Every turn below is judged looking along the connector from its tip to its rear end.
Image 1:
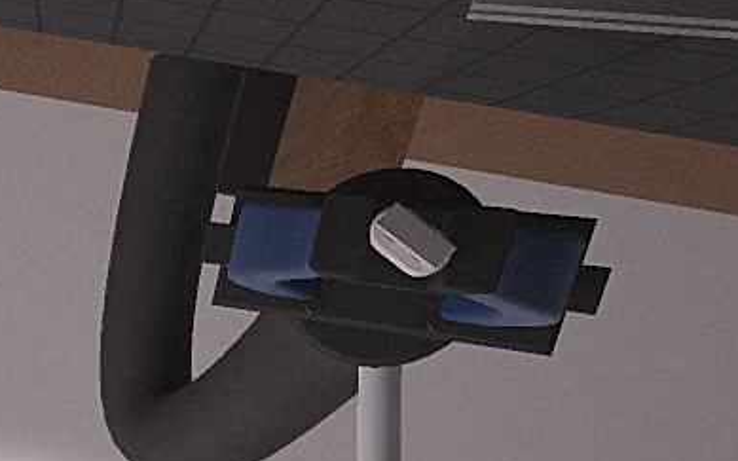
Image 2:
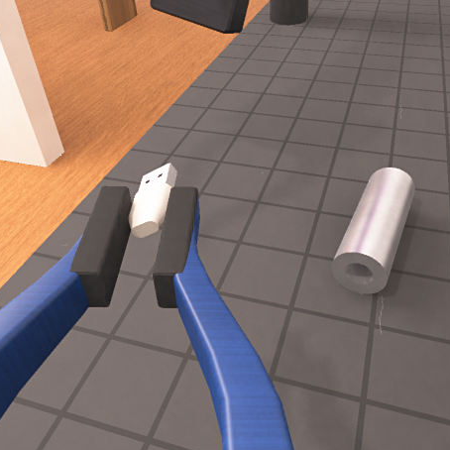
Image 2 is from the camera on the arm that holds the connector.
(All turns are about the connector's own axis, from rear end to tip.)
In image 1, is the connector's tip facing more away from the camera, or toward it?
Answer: Toward
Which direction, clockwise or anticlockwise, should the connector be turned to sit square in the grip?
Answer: Anticlockwise
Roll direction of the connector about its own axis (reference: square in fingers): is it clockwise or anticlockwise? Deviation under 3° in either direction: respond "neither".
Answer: Clockwise
